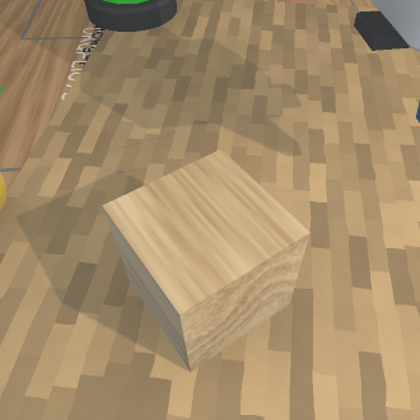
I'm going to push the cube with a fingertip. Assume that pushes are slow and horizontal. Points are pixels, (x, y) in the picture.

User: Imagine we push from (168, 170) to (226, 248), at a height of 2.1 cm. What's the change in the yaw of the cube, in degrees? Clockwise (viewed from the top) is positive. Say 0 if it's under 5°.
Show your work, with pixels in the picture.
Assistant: In the picture, it goes mostly down.
The center of mass is at (206, 259). Projected to the push's height, it's at (206, 270).
The push's line passes right of the center of mass.
Pushing down, right of the center of mass, turns it clockwise.
Answer: 33
